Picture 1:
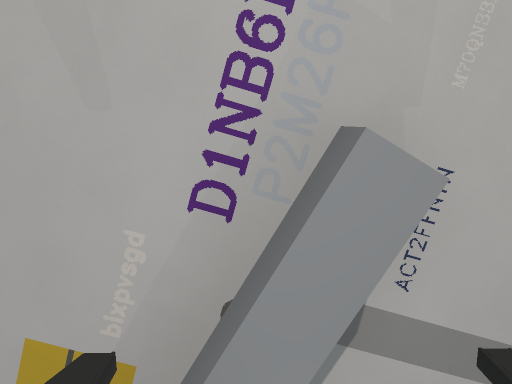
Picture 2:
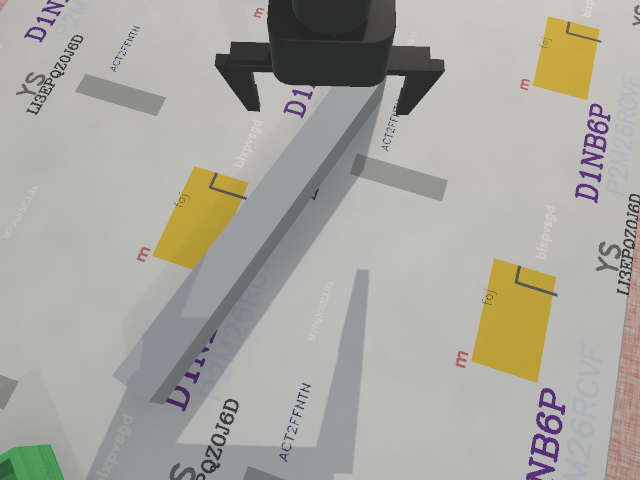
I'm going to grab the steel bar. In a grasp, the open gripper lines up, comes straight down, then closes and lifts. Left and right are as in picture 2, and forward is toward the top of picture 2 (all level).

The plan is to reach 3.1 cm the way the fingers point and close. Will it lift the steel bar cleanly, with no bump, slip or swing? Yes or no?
No
